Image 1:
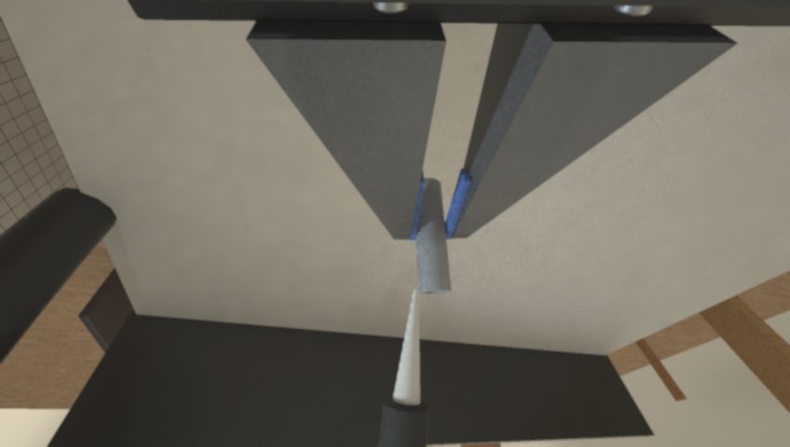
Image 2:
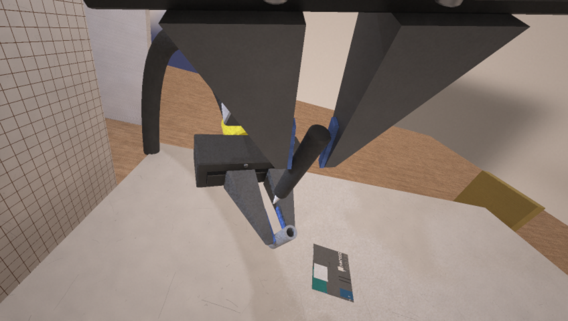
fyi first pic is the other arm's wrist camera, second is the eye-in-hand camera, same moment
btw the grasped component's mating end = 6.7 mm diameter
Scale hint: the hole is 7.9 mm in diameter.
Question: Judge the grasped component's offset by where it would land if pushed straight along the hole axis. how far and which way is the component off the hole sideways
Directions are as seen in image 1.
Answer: 5.9 mm left
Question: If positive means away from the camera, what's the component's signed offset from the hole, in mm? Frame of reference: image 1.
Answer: -27.2 mm
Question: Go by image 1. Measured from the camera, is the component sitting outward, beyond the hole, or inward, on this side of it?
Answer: Inward
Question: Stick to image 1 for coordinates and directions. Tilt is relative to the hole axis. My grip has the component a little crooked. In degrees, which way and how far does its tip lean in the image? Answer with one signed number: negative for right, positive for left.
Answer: -8°
